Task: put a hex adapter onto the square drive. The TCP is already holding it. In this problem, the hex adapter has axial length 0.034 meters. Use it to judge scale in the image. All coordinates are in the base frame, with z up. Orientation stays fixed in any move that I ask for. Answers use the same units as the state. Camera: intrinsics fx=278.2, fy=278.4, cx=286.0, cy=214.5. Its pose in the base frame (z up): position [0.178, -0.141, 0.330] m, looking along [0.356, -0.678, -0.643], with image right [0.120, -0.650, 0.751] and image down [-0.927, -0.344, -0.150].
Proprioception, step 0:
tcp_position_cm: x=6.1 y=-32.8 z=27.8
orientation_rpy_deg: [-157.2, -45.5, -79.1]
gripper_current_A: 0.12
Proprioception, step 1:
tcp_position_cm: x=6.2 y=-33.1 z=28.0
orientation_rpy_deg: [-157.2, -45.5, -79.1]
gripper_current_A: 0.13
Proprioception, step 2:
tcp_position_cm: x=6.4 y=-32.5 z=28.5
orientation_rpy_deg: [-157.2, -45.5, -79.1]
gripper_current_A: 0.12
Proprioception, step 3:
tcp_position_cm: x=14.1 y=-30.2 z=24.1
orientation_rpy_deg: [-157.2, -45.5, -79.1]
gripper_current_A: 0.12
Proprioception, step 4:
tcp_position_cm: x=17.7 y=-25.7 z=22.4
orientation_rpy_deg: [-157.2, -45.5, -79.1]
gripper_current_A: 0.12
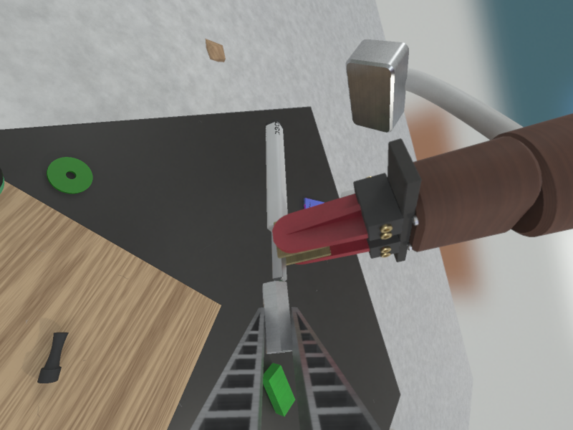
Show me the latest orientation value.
[-157.2, -45.5, -79.1]
